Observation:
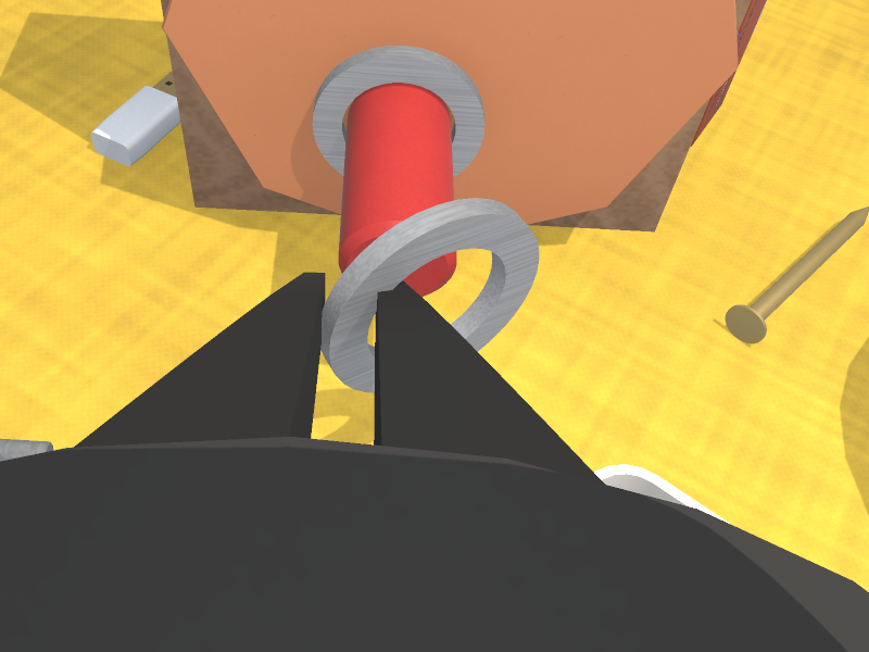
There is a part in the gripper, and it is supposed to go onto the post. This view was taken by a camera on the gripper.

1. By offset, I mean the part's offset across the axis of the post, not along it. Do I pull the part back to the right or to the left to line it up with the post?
left

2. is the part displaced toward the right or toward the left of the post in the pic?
toward the right

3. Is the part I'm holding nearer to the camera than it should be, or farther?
It's nearer than it should be.

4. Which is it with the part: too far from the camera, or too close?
Too close to the camera, 22.4 mm.

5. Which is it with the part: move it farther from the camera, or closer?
Move it farther from the camera, 22.4 mm.

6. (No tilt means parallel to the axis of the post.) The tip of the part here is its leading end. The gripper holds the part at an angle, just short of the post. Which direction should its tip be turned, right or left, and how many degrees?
Right, 29 degrees

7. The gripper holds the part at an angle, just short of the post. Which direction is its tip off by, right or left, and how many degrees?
Left, 29 degrees

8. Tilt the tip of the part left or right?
Right
